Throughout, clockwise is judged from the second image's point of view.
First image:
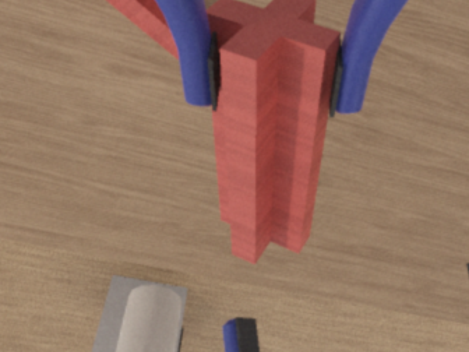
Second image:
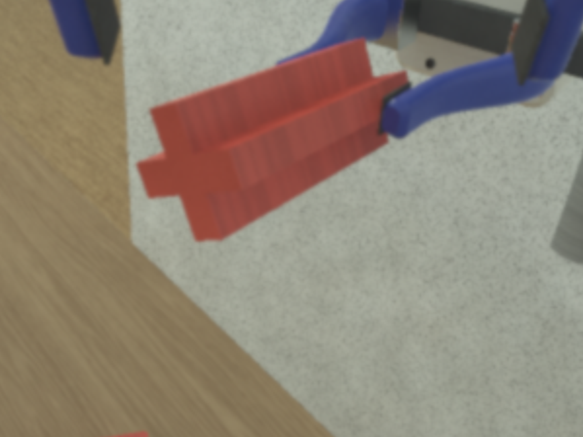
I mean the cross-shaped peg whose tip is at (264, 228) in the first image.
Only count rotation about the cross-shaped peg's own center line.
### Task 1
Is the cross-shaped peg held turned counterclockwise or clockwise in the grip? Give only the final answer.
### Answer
counterclockwise
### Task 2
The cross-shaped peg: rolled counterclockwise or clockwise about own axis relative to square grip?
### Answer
counterclockwise
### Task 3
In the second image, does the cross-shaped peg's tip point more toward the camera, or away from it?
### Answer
toward
